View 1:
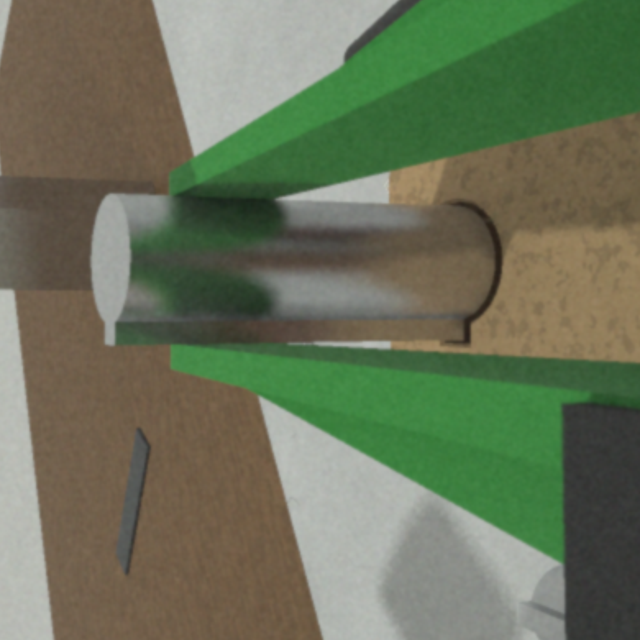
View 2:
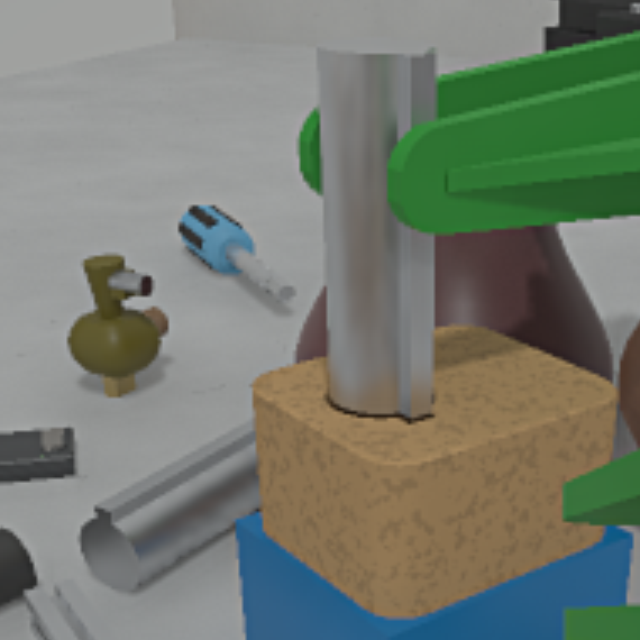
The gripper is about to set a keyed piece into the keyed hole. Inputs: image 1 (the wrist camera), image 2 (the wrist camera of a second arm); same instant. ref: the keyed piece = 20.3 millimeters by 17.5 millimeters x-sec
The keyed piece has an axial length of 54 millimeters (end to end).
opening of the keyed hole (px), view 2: (381, 395)
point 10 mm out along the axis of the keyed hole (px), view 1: (396, 262)
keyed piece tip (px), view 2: (381, 393)
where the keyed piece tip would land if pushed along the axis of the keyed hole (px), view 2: (381, 395)
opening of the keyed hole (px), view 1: (453, 263)
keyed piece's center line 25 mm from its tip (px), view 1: (304, 261)
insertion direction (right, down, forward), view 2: [-0.01, 0.84, 0.54]
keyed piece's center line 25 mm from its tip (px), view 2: (379, 247)
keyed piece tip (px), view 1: (451, 263)
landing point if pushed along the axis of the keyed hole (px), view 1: (453, 263)
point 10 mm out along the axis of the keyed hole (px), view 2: (380, 339)
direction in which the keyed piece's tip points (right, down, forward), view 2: [-0.01, 0.84, 0.54]
